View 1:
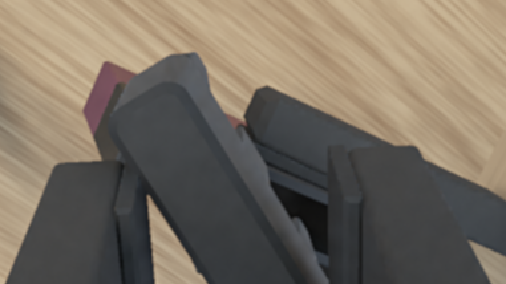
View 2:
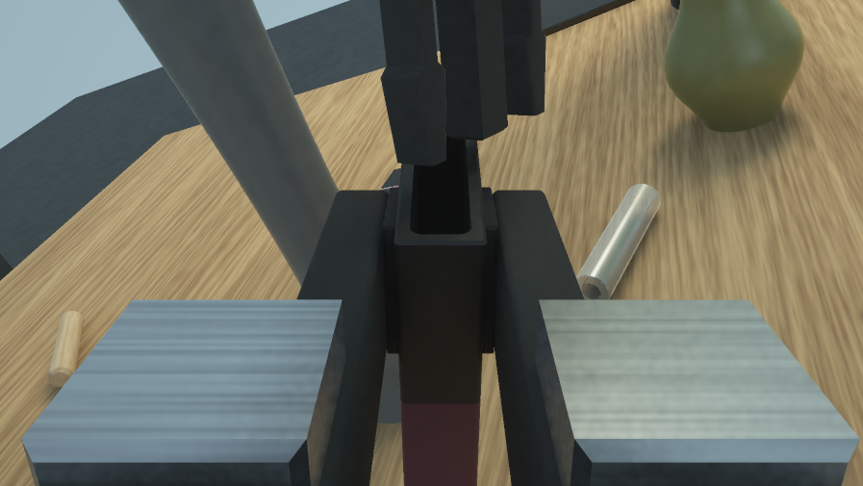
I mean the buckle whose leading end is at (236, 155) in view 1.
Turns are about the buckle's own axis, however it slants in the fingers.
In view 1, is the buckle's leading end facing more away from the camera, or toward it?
Away
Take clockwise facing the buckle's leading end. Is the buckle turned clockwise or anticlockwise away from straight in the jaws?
Clockwise
